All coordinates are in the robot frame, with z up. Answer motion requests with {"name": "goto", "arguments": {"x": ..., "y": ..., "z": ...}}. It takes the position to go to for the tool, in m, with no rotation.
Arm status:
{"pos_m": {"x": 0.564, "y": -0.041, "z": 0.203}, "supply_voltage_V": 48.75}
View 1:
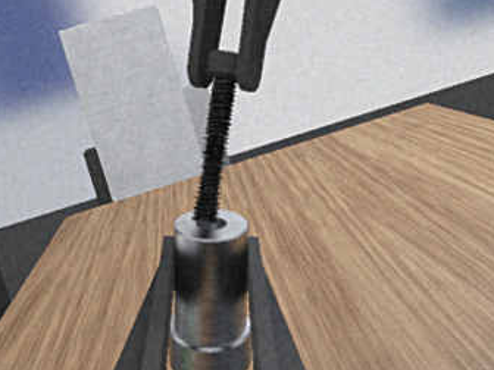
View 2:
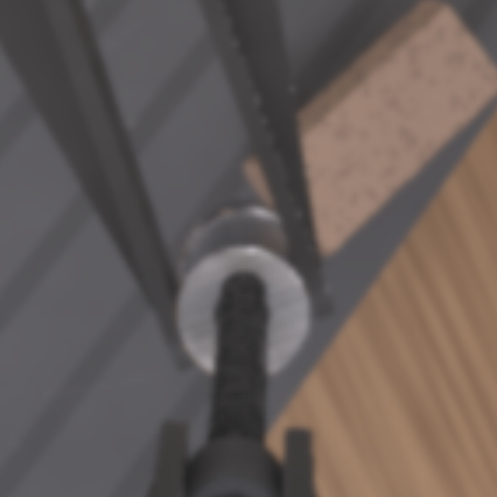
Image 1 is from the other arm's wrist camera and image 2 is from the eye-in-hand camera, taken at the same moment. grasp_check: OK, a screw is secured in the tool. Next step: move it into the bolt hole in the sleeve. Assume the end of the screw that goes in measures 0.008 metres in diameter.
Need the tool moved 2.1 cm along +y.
{"name": "goto", "arguments": {"x": 0.564, "y": -0.020, "z": 0.203}}
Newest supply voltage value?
48.75 V
